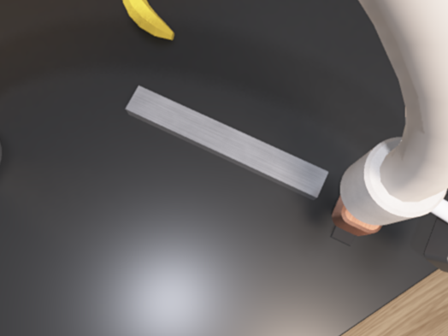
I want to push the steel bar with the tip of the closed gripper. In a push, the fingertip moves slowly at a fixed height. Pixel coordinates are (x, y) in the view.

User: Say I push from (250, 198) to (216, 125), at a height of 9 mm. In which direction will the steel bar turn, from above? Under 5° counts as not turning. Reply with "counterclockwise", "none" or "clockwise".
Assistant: none
